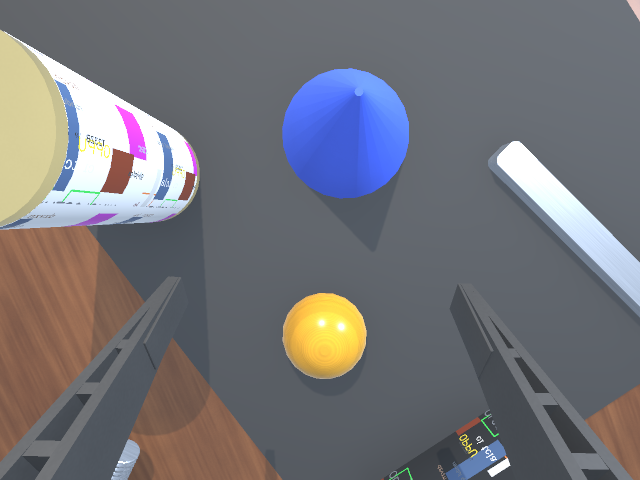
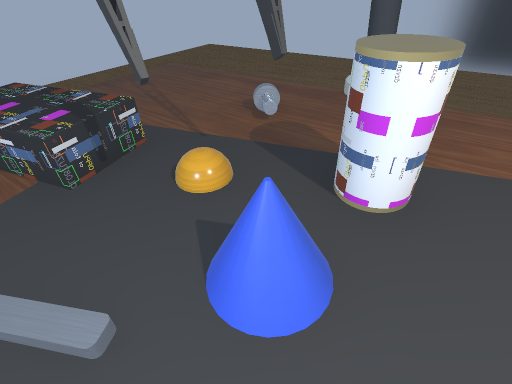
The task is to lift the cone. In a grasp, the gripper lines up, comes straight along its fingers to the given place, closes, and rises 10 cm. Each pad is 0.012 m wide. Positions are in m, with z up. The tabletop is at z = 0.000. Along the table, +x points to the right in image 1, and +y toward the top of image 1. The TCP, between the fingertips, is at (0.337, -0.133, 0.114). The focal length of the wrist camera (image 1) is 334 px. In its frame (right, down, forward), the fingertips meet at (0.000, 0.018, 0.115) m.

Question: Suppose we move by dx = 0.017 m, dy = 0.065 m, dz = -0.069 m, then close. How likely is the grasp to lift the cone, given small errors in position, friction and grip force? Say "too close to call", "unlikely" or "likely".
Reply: unlikely

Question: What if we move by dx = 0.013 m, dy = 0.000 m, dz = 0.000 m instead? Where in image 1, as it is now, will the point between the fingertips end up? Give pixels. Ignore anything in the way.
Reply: (358, 293)

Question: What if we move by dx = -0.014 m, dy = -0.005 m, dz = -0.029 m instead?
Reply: (286, 288)

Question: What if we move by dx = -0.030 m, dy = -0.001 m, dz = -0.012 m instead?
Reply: (240, 287)

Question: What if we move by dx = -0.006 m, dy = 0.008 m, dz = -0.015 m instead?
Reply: (303, 263)

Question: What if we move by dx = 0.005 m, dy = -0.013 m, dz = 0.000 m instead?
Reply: (333, 331)

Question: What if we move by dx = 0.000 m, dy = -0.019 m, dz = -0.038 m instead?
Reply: (319, 313)

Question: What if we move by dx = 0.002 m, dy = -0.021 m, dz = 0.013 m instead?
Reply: (325, 369)
